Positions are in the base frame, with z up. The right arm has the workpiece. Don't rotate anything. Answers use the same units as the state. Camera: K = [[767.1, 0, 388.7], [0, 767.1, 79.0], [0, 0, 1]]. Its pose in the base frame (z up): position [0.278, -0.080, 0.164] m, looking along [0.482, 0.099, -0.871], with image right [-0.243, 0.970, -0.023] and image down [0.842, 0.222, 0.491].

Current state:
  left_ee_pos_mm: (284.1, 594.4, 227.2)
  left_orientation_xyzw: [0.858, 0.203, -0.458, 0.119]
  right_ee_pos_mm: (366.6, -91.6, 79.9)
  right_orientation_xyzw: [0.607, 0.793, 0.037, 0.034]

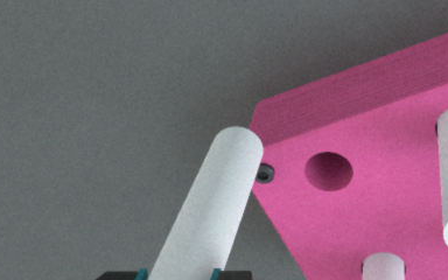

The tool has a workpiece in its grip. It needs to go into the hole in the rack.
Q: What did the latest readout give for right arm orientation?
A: [0.607, 0.793, 0.037, 0.034]
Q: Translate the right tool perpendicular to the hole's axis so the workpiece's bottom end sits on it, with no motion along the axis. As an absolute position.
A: (378.0, -72.1, 79.9)
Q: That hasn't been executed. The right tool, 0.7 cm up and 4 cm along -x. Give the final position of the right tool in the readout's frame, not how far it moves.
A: (326.6, -91.6, 86.9)
